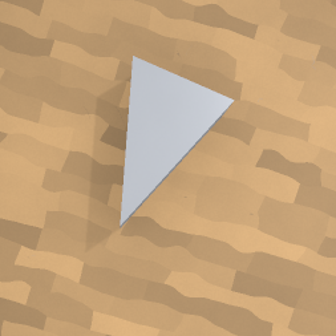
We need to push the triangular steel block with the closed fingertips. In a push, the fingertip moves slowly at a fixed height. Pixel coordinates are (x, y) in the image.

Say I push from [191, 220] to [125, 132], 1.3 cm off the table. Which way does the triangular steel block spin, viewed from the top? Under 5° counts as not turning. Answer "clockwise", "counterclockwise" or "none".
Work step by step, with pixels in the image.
In the image, it goes mostly up.
The center of mass is at [160, 133].
The push's line passes left of the center of mass.
Pushing up, left of the center of mass, turns it clockwise.
Answer: clockwise
